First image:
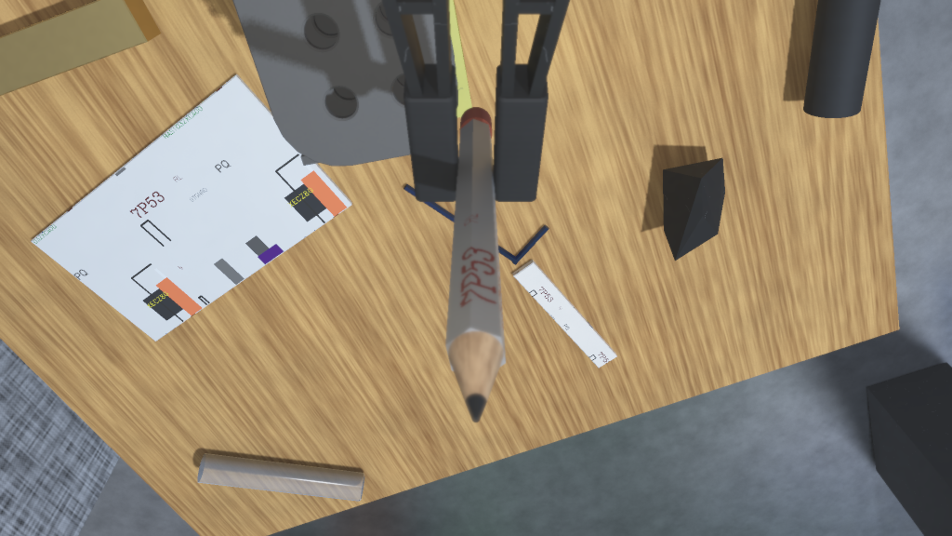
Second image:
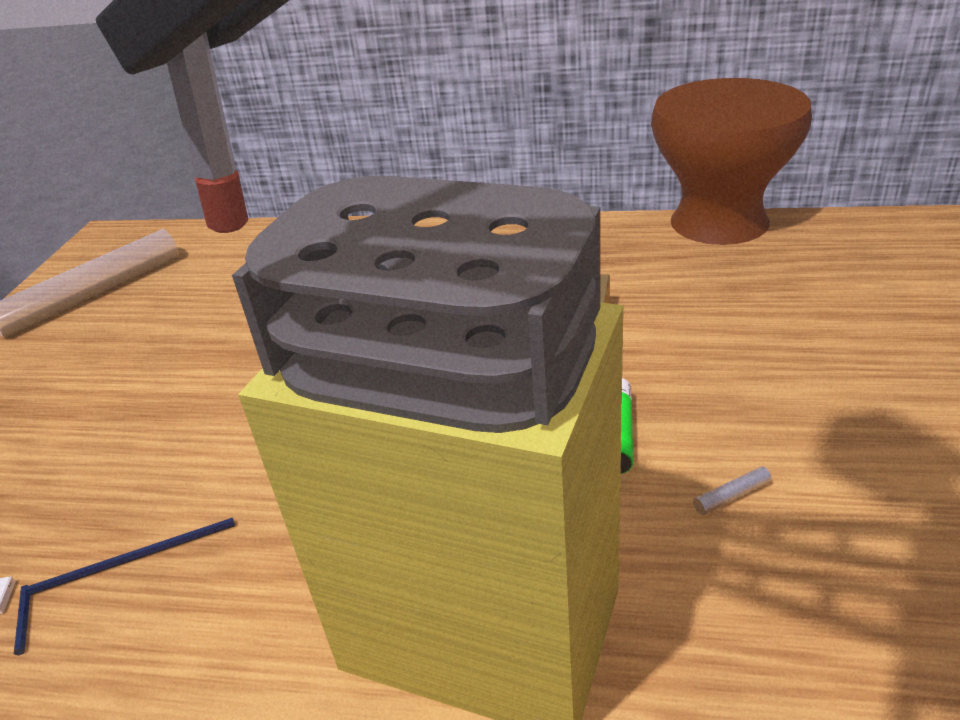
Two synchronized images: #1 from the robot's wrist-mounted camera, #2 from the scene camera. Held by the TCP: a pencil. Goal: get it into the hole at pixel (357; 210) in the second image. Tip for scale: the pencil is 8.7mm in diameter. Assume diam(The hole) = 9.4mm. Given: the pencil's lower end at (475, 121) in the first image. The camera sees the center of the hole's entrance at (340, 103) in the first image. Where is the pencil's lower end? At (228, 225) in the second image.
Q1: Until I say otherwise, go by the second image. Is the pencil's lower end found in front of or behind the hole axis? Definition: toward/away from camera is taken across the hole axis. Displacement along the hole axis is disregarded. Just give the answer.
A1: In front
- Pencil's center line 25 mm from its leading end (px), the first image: (475, 150)
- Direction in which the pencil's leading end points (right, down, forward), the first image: [0.00, -0.48, 0.88]
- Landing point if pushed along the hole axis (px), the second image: (247, 285)

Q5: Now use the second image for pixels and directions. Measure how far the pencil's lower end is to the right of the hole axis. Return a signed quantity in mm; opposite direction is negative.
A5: -29

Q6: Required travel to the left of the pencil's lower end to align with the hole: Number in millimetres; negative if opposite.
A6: -29
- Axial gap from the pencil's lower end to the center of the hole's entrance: 15 mm
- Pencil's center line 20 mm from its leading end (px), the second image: (206, 133)
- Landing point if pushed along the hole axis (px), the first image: (473, 104)
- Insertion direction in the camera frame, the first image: [-0.06, -0.52, 0.85]
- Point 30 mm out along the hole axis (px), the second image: (333, 93)

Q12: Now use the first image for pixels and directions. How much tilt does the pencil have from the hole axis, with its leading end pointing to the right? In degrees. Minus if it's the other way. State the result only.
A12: 4

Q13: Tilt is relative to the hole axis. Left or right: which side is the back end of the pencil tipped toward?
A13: Left
